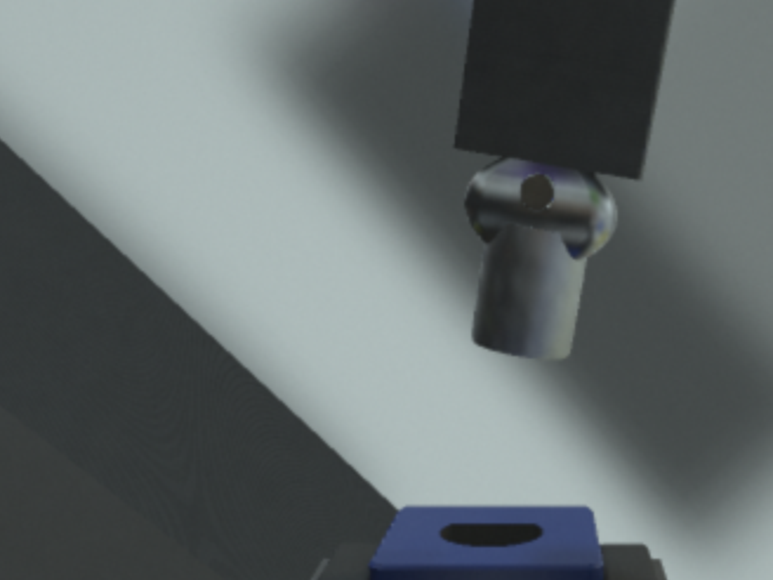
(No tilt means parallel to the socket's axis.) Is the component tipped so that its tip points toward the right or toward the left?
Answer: Its tip points toward the left.

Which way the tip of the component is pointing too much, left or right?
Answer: It points too much to the left.

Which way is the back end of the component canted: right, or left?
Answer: It's canted right.

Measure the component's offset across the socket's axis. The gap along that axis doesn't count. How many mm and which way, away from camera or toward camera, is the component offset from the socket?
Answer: 4.8 mm away from the camera.

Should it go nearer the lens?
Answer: Yes

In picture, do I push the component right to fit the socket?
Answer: No

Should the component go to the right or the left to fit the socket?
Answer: It should go to the left.

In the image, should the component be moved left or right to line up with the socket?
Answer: Left

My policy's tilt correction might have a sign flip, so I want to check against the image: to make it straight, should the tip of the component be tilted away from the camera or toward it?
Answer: The tip should be tilted toward the camera.

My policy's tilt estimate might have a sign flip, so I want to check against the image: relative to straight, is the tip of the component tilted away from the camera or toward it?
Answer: The tip is tilted away from the camera.
